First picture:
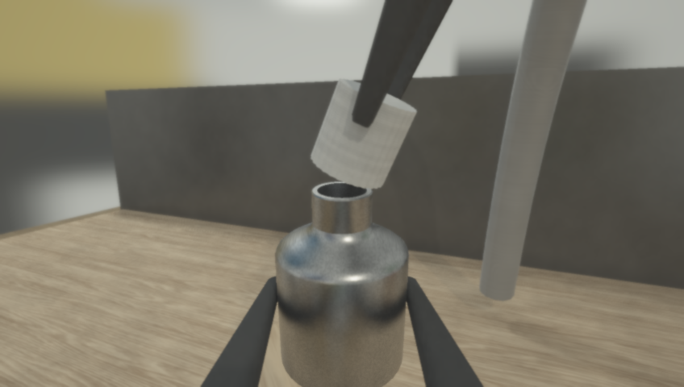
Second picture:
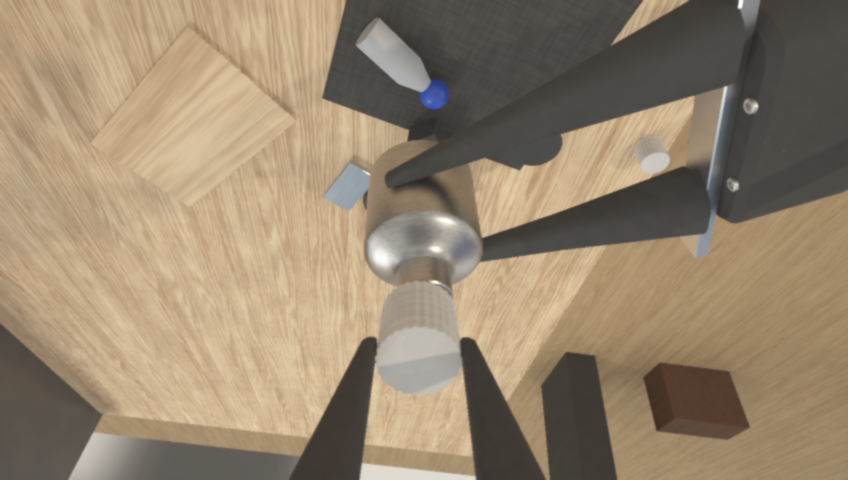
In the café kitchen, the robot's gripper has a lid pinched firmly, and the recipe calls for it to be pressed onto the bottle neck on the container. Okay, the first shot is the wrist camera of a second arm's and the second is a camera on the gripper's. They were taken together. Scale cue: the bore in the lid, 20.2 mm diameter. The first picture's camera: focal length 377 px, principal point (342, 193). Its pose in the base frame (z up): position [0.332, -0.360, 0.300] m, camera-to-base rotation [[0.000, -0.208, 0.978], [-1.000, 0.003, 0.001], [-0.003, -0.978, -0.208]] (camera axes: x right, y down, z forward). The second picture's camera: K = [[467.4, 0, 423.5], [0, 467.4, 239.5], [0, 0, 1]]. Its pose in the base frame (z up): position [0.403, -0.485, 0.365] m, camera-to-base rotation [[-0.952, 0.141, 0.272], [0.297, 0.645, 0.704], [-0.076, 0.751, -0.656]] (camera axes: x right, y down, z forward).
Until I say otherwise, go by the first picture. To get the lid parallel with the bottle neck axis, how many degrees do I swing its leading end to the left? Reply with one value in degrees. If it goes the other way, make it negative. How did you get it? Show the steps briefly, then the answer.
Leading end at (347, 169)
10 mm back along its center line: (359, 140)
If it were straight, that would be at (347, 137)
The difference has a component of 11.8 px to the right
At about 3.28 px/mm, that's 11.8 / 3.28 = 3.6 mm
Its back end leans asin(3.6 / 10) = 21° that way, so its leading end points to the left
Final answer: -21
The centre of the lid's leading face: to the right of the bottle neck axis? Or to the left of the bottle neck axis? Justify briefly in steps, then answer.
Leading end at (347, 169), bottle neck at (342, 190)
Gap along the axis ≈ 6.3 mm
Pushed straight on, it lands at (347, 188)
Its miss has a component of 5.3 px to the right
Scale that way ≈ 3.16 px/mm
Offset = 5.3 / 3.16 = 1.7 mm
Final answer: Right
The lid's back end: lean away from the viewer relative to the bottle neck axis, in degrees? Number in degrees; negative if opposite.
-5
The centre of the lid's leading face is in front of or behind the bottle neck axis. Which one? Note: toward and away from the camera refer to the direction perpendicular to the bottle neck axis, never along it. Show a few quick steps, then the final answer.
The first picture: leading end at (347, 169), bottle neck at (342, 190)
The second picture: leading end at (418, 312), bottle neck at (425, 298)
Let g be the gap along the axis, d the offset away from the first picture's camera, and s the offset to the right in the first picture
s ≈ 1.7 mm
In the first picture it looks 6.6 mm out along the axis: 0.95 g + 0.31 d = 6.6
In the second picture it looks -2.2 mm across the axis (right is positive): -0.96 d - 0.27 s = -2.2
Solving: g = 6.4 mm, d = 1.8 mm
Final answer: Behind
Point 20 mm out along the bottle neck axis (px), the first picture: (342, 126)
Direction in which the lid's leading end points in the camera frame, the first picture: [-0.36, 0.85, 0.38]
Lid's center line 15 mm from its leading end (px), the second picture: (418, 341)
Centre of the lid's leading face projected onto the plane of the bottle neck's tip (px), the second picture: (418, 297)
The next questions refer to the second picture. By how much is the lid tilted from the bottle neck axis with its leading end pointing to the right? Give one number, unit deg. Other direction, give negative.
1
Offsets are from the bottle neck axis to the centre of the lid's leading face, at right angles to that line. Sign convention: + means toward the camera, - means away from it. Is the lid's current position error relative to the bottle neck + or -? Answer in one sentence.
The error is +.
